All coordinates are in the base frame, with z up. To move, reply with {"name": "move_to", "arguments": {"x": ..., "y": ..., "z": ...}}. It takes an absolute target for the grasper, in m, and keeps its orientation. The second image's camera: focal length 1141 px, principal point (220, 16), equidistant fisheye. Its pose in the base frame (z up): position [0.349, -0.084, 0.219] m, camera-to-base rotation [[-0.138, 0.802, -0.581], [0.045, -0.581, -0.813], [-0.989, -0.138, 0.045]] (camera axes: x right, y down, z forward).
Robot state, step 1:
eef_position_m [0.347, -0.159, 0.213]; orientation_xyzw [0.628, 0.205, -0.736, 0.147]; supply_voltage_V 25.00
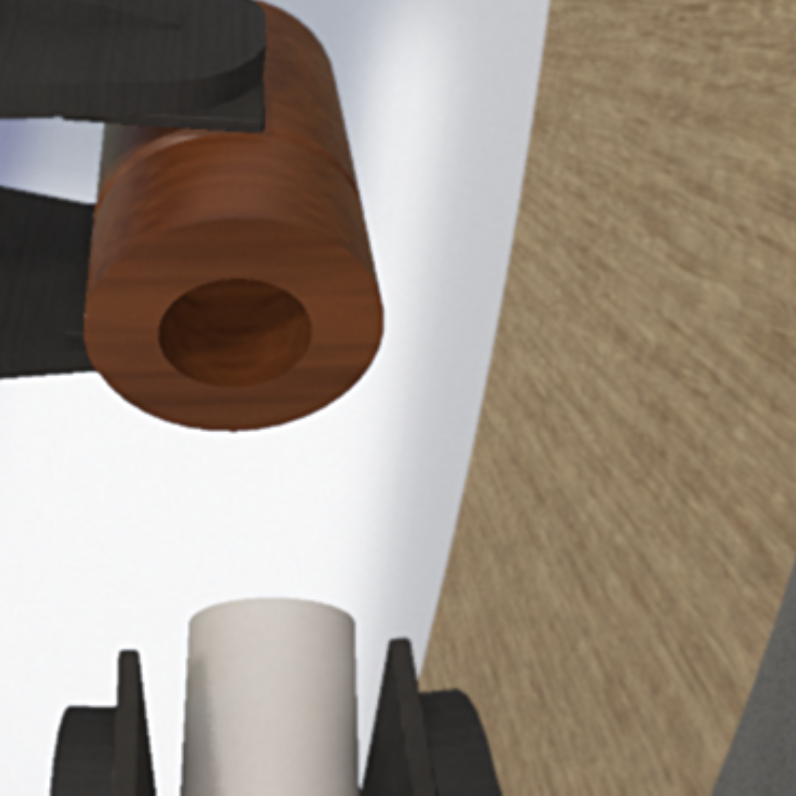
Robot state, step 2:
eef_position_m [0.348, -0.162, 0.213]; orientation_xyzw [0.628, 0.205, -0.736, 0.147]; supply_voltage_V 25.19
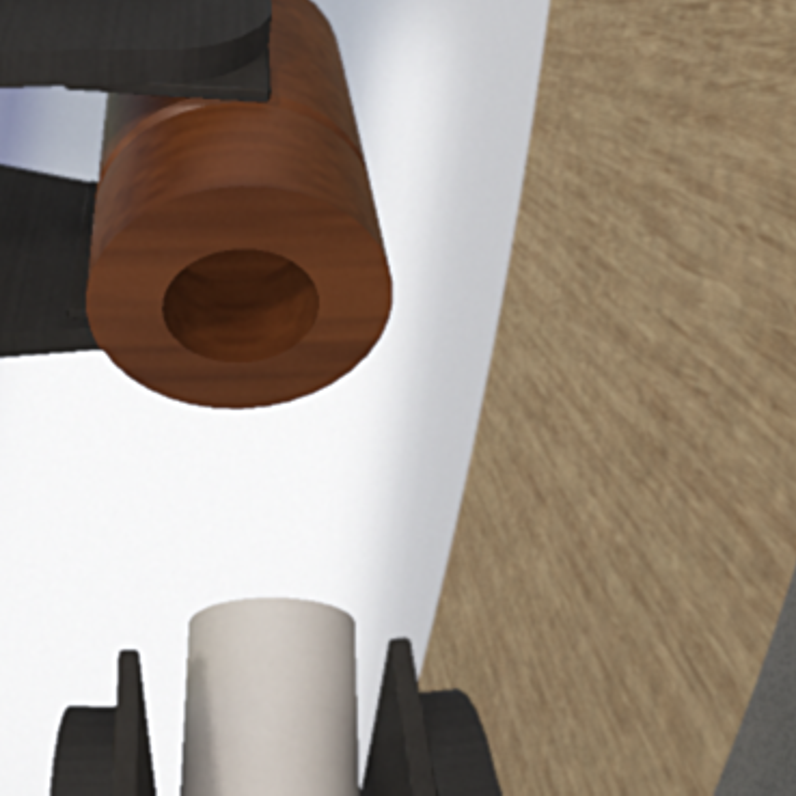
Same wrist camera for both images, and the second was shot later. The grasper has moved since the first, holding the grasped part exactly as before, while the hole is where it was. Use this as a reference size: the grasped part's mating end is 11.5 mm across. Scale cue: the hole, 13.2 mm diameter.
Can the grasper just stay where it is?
{"name": "move_to", "arguments": {"x": 0.348, "y": -0.162, "z": 0.213}}
